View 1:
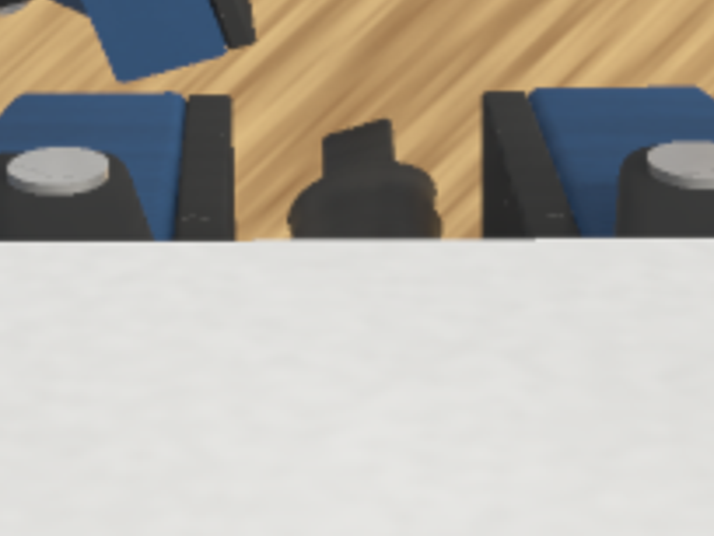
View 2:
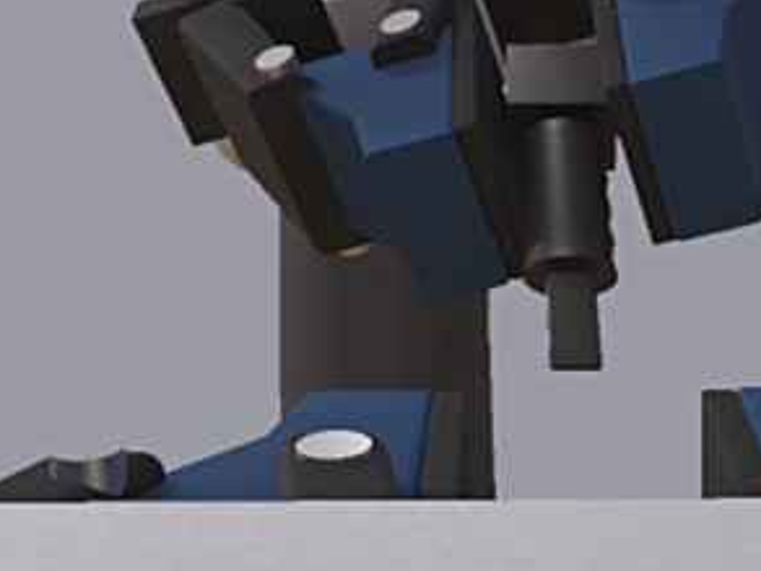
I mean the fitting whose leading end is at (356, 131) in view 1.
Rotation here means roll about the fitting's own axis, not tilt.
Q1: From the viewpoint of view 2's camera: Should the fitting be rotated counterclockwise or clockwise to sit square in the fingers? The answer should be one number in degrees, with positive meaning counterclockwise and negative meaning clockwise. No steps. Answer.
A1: +17
